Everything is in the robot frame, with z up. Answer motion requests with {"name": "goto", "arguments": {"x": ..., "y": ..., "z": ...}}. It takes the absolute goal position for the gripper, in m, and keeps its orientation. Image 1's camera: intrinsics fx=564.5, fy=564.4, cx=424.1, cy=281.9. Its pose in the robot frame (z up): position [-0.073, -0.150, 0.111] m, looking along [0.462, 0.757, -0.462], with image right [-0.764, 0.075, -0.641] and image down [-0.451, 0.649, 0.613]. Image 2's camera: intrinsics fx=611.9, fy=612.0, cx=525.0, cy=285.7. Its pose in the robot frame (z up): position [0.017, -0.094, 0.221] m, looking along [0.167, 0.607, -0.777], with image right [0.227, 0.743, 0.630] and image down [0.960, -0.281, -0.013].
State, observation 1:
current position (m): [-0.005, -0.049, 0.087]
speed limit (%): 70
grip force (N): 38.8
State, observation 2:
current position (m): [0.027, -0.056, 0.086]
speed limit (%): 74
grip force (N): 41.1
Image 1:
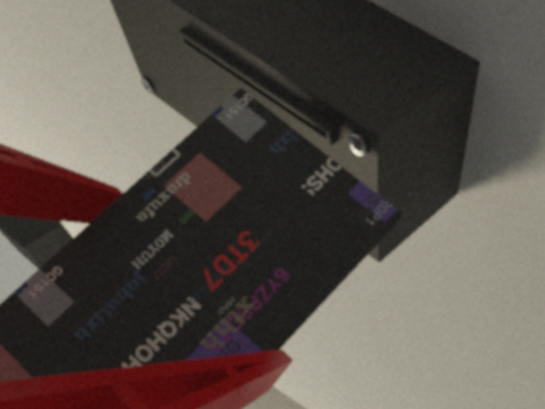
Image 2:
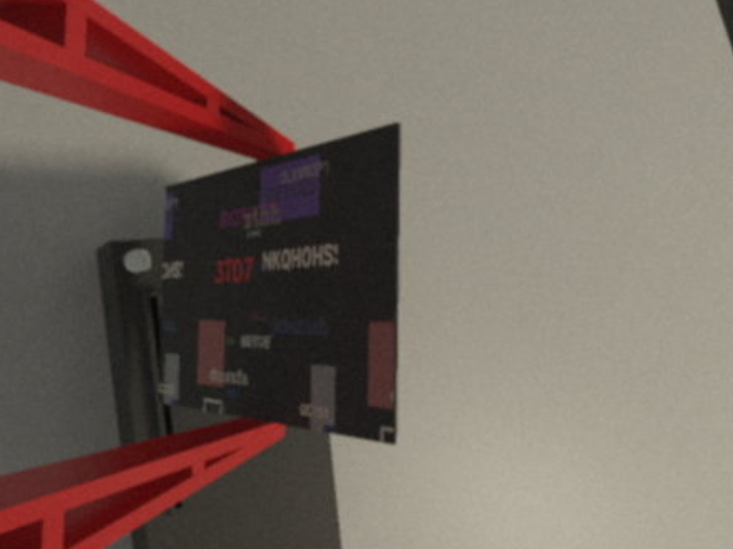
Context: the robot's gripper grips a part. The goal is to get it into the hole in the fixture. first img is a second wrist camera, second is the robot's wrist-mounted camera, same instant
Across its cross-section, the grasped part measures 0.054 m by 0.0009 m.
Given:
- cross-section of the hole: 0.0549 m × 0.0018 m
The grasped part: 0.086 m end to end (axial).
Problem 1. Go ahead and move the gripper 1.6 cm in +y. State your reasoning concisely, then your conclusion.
Now at [0.027, -0.056, 0.086]
Move by [0.000, 0.016, 0.000]
x: 0.027 + 0.000 = 0.027
y: -0.056 + 0.016 = -0.040
z: 0.086 + 0.000 = 0.086
Answer: {"name": "goto", "arguments": {"x": 0.027, "y": -0.040, "z": 0.086}}
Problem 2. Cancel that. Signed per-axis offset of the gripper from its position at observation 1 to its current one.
[0.032, -0.007, -0.001]
